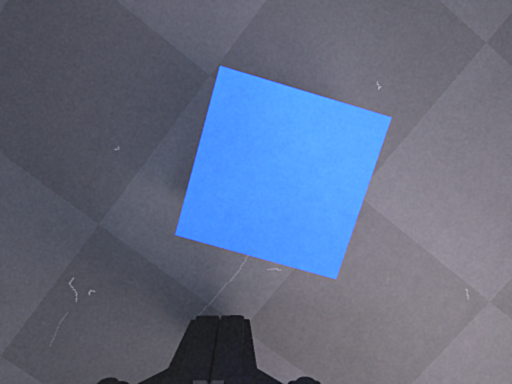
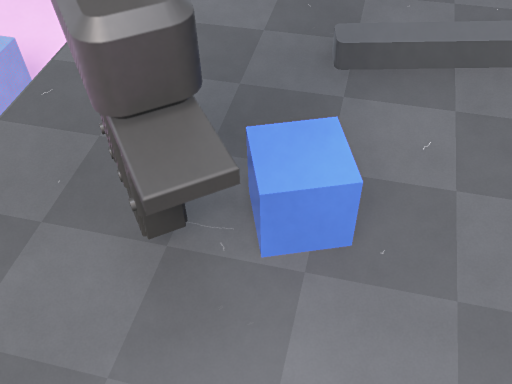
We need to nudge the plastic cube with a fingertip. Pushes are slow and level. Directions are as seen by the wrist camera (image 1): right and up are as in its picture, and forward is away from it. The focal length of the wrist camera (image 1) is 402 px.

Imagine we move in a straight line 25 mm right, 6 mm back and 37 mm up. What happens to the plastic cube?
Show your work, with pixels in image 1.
The push goes from (220, 343) to (304, 224).
In image 1, it goes mostly up.
The center of mass is at (275, 167).
The push's line passes right of the center of mass.
Pushing up, right of the center of mass, turns it counterclockwise.
Answer: It slides, and turns counterclockwise by about 25° (seen from above).
